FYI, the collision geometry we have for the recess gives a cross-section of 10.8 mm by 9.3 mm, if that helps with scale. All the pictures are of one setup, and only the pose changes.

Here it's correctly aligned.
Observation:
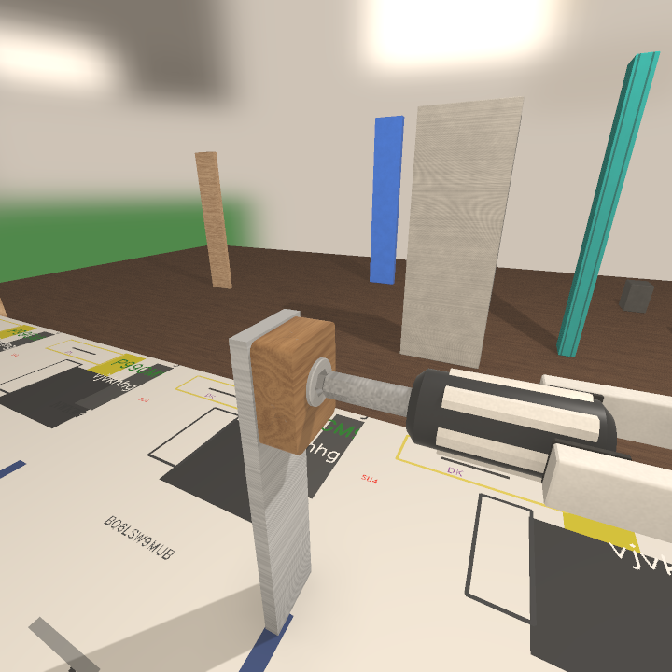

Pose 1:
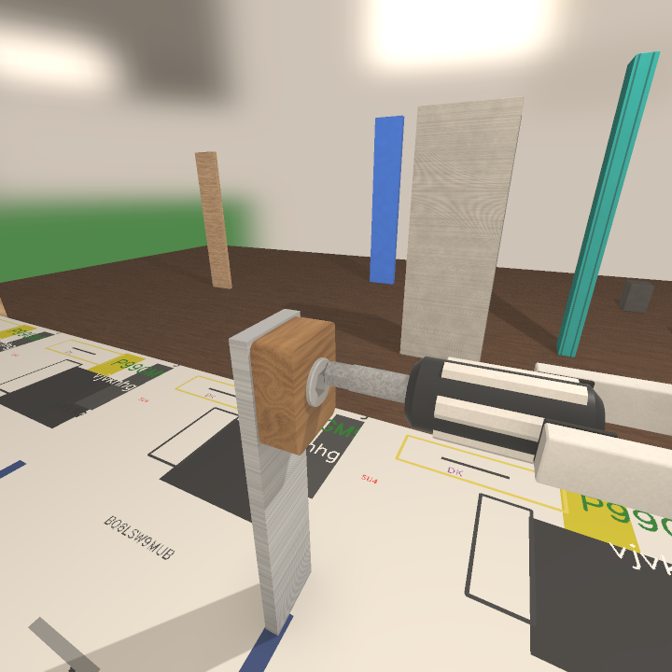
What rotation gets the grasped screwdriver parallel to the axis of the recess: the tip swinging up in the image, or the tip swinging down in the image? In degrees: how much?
0.0 deg
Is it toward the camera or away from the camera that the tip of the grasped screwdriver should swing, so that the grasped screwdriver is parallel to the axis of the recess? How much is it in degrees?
0.0 deg
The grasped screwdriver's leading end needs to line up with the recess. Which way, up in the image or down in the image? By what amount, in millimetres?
4.2 mm down
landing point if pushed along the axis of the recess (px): (327, 372)
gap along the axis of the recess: 0.1 mm

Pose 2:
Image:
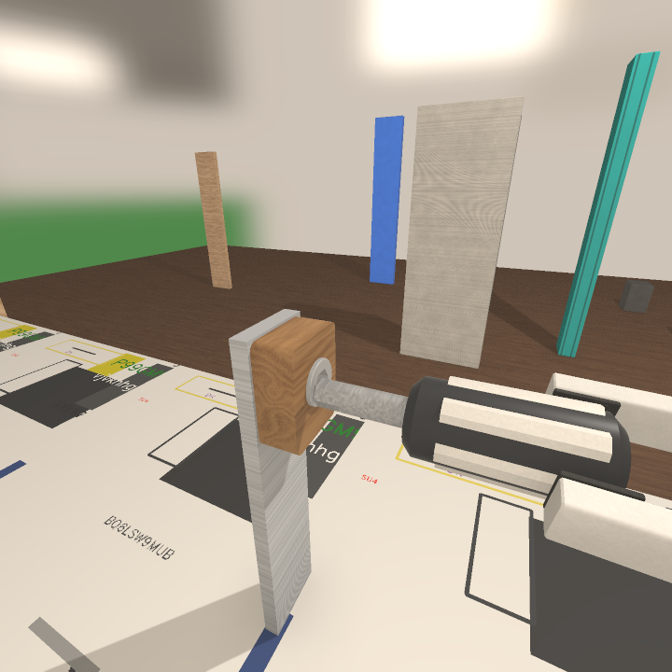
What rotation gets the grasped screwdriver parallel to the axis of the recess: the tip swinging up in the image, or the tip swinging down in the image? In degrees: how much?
0.0 deg
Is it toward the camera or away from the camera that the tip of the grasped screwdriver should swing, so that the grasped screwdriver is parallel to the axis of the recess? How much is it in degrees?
0.0 deg
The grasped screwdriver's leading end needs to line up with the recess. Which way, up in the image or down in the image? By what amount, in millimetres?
3.4 mm up
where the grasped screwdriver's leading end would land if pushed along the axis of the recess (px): (311, 389)
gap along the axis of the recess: 2.8 mm

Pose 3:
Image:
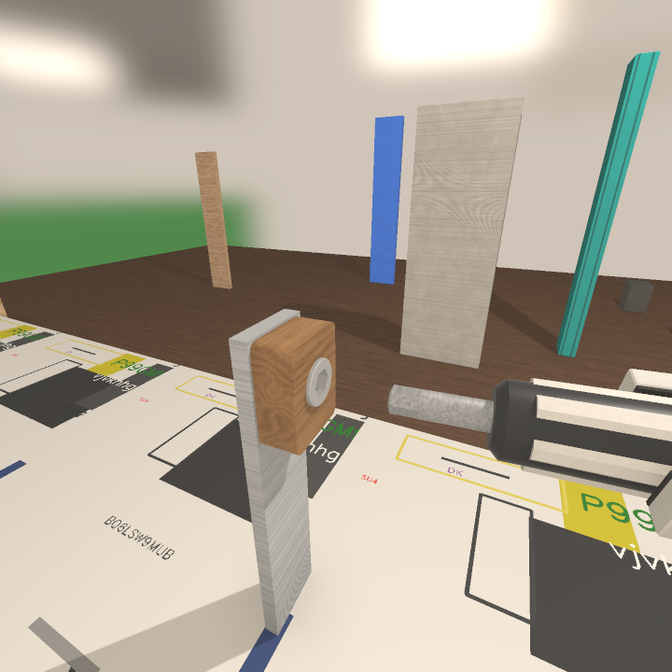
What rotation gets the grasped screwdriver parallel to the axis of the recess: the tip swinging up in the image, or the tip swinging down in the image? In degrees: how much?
2.5 deg up
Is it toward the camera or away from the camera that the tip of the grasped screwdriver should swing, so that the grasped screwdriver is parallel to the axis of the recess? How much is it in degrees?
2.7 deg away
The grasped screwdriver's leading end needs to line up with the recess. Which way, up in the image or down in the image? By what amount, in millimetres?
0.1 mm up
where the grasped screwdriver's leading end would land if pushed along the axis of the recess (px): (321, 382)
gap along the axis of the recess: 26.2 mm

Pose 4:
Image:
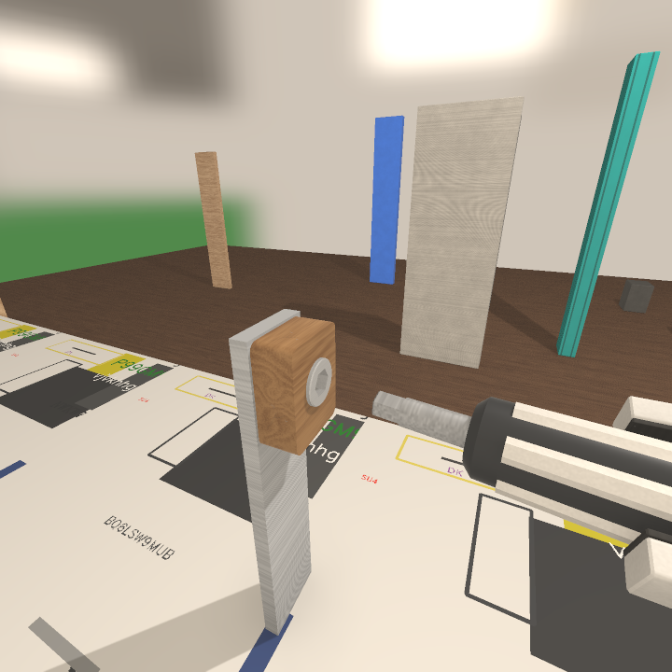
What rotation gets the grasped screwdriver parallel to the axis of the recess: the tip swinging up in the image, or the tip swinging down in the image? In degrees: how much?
4.2 deg down
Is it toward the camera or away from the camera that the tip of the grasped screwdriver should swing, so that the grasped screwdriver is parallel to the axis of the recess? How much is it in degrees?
7.0 deg toward
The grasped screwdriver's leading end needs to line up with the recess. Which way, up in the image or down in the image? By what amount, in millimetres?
2.7 mm up
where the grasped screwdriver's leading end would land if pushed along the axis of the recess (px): (321, 390)
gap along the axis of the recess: 21.5 mm

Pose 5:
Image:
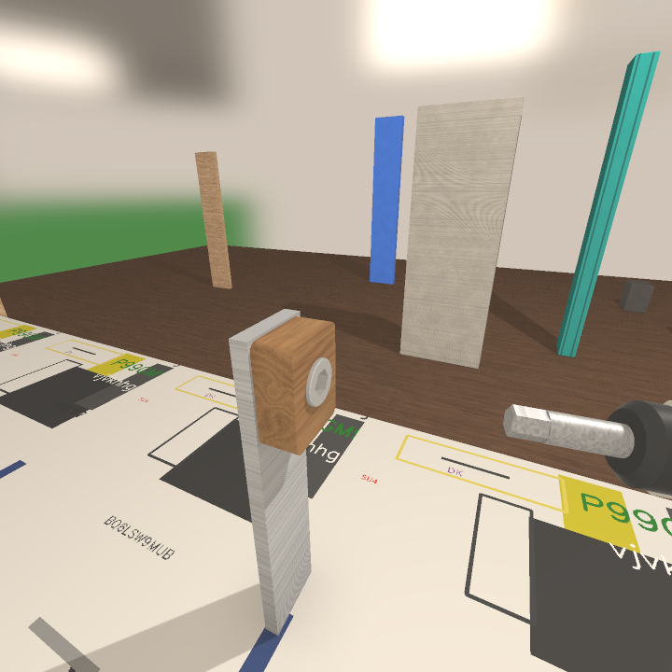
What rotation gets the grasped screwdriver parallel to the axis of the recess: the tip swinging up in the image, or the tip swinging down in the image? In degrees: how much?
2.4 deg up
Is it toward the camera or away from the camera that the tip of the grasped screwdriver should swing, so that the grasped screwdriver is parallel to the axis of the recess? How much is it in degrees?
14.3 deg away
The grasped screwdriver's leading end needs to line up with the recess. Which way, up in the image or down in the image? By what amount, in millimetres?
1.5 mm down
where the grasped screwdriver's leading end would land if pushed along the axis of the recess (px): (322, 378)
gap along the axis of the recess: 62.7 mm

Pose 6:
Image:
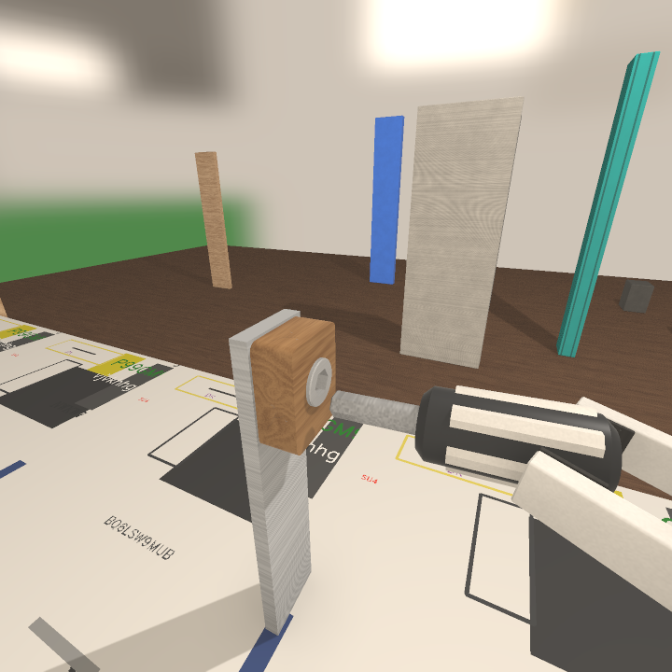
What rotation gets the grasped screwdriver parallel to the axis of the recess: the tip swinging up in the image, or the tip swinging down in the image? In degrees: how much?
2.2 deg up
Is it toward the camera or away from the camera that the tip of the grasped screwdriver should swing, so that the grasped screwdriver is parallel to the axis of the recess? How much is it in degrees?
0.2 deg away
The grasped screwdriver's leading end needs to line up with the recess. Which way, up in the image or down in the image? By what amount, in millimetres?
6.3 mm up
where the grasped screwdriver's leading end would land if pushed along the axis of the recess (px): (322, 400)
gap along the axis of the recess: 5.0 mm

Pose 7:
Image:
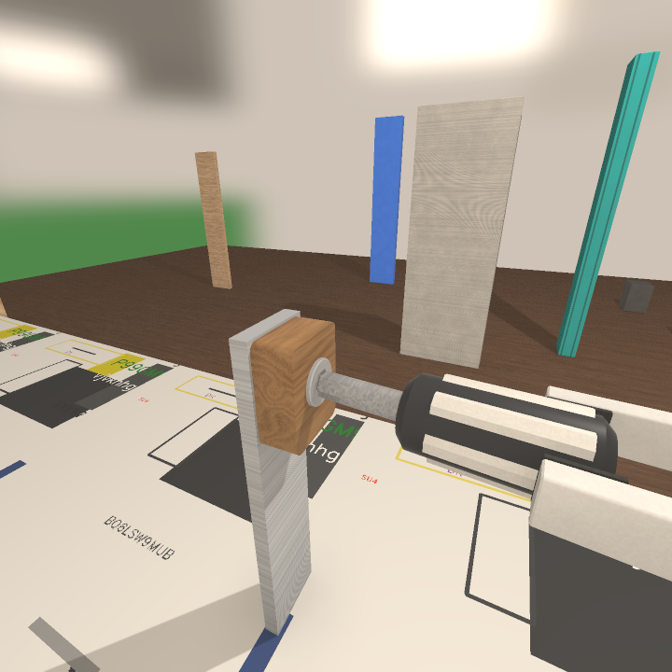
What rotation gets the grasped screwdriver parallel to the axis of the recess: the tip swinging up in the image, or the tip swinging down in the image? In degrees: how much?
3.1 deg down
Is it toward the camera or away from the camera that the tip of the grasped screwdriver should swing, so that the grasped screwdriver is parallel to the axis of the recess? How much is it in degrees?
5.4 deg toward
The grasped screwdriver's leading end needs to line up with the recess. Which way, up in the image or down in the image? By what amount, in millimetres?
0.3 mm up
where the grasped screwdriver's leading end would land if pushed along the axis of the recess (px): (320, 383)
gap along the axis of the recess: 1.0 mm
